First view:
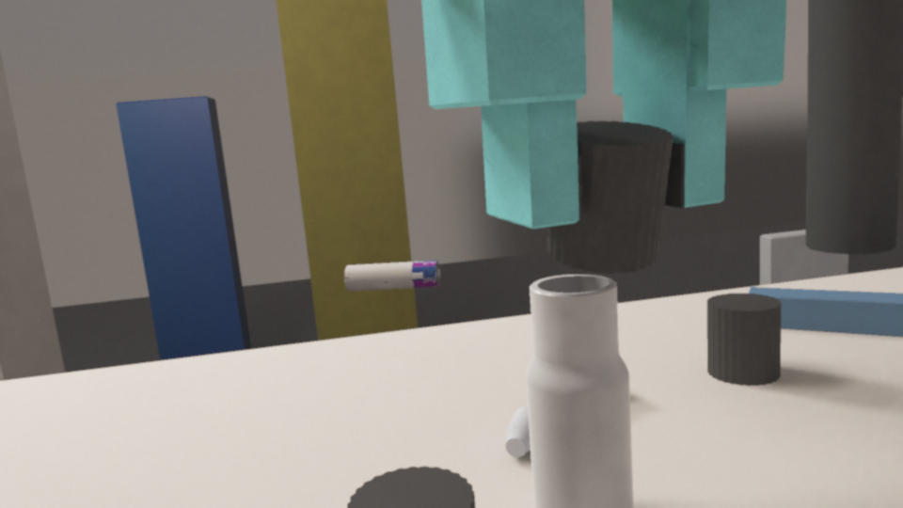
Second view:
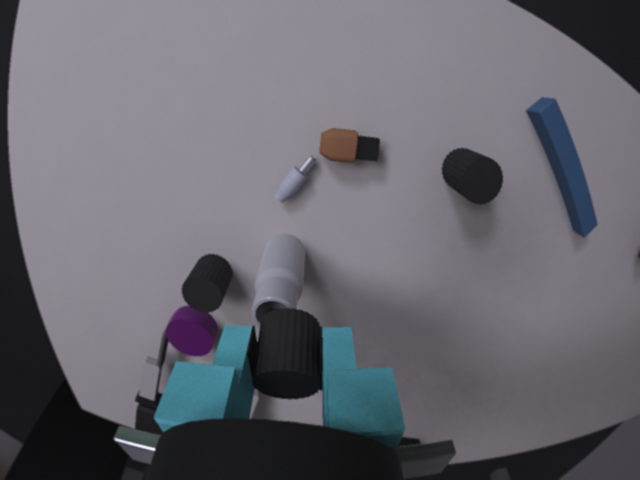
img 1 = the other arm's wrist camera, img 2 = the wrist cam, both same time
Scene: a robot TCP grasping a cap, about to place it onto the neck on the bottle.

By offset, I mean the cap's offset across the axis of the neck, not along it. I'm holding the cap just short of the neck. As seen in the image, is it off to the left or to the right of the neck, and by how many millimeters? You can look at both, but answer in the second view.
To the right, 8.3 mm
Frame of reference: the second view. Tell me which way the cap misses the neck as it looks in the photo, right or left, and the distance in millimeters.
Right, 8.3 millimeters
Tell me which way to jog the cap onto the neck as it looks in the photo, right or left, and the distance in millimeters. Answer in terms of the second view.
Left, 8.3 millimeters
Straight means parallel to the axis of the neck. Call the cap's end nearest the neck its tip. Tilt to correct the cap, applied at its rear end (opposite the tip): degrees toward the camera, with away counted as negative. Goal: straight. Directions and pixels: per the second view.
13°
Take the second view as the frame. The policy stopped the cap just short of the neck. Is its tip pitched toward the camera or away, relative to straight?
Its tip is pitched toward the camera.
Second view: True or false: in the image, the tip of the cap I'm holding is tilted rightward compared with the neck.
False
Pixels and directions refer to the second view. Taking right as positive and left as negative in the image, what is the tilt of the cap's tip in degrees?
-2°
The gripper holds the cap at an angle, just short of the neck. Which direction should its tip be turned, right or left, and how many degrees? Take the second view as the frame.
Right, 2 degrees
